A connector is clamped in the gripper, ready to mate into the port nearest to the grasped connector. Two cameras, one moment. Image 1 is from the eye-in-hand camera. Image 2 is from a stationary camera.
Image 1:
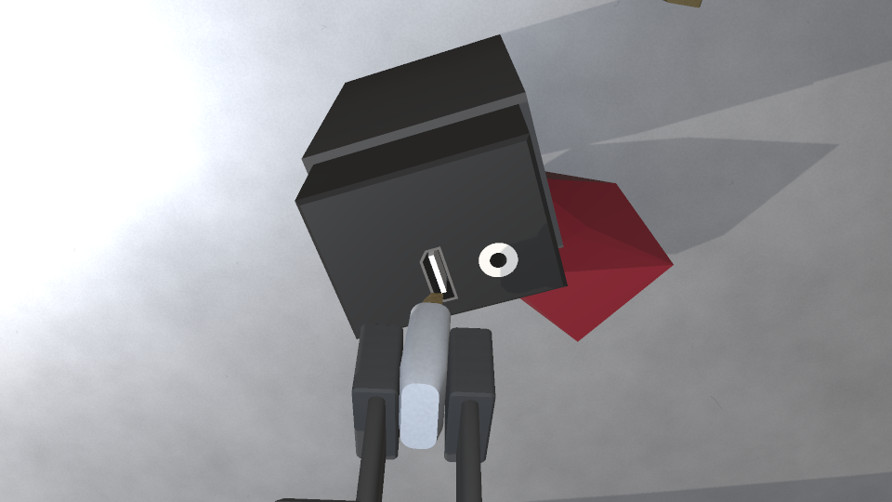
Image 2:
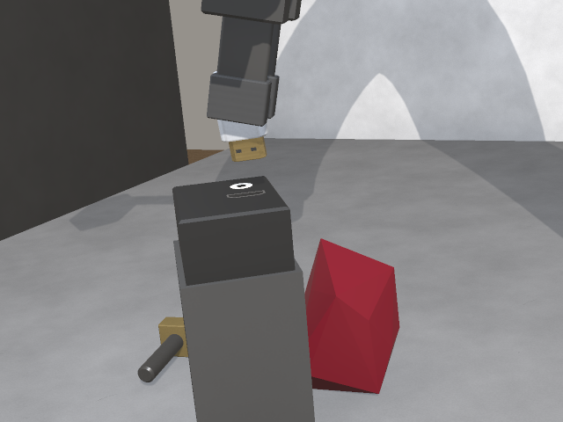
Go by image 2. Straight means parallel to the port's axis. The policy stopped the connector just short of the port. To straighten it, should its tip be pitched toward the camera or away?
Its tip should be pitched toward the camera.
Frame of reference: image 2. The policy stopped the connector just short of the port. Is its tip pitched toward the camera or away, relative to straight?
Its tip is pitched away from the camera.
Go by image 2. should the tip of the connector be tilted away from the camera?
no
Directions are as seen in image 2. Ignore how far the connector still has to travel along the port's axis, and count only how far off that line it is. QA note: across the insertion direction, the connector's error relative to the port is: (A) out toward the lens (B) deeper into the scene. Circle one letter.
A
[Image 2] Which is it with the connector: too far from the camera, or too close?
Too close to the camera, 1.7 mm.
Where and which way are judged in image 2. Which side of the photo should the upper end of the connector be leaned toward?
The right.
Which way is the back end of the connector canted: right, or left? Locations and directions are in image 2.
It's canted left.
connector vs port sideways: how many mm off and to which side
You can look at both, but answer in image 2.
2.7 mm, right
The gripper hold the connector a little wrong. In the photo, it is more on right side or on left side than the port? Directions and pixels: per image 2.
Right side
